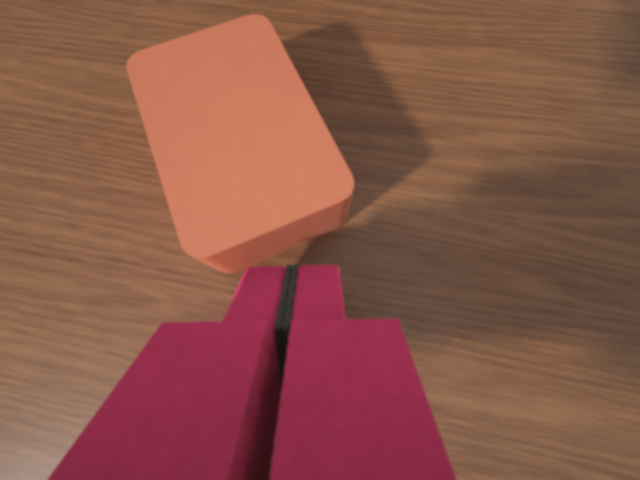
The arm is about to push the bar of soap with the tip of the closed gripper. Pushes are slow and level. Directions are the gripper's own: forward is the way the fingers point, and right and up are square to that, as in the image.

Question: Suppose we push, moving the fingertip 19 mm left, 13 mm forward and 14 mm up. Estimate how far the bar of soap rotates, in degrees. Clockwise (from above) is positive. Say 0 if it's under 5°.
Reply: 15

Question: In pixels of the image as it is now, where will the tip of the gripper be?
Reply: [243, 240]

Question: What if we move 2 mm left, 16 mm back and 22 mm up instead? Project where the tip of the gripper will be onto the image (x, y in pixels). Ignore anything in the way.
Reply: [278, 262]

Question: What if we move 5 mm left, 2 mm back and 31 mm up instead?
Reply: [270, 211]

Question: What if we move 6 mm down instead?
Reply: [295, 308]
